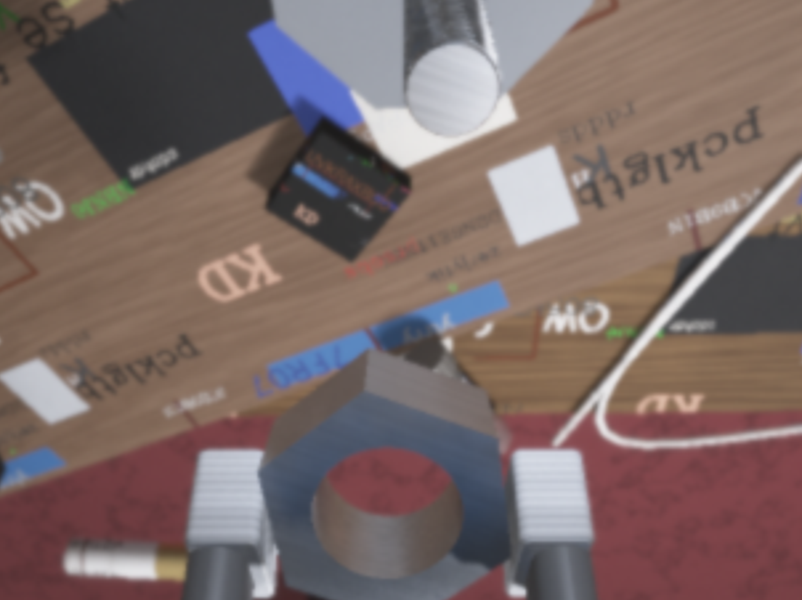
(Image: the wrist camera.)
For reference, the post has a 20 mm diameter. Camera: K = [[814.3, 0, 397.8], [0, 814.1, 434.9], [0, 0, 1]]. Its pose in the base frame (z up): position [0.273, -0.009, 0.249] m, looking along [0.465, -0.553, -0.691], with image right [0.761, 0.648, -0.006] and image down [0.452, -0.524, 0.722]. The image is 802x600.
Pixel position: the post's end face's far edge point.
[452, 135]
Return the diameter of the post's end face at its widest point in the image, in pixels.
93 px
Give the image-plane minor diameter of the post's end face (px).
88 px
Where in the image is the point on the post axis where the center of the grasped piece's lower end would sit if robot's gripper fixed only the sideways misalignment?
[475, 341]
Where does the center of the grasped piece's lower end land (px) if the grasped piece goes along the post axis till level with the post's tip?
[394, 197]
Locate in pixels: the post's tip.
[452, 92]
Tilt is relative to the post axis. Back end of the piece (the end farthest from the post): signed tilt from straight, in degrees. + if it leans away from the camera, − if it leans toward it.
-21°
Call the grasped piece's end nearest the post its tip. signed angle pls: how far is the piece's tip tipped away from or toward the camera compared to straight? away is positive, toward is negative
+21°
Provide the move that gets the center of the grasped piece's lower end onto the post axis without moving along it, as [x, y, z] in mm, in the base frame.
[-6.3, 25.4, 0.0]
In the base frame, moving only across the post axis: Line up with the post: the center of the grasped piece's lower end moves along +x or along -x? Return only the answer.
-x
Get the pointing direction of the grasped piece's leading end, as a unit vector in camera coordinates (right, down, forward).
[0.00, -0.43, 0.90]
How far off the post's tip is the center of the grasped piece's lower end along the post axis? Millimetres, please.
77.5 mm
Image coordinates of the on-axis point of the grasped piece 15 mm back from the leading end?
[387, 508]
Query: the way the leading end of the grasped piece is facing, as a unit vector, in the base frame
[0.23, -0.27, -0.93]
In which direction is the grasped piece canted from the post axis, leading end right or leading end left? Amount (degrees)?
left, 1°
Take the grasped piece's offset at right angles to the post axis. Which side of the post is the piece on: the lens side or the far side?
the far side
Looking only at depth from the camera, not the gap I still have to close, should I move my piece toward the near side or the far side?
Toward the near side.
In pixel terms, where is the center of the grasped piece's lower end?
[389, 458]
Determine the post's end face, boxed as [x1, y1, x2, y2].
[407, 45, 497, 135]
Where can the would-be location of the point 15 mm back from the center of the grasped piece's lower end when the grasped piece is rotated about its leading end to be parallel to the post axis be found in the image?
[387, 537]
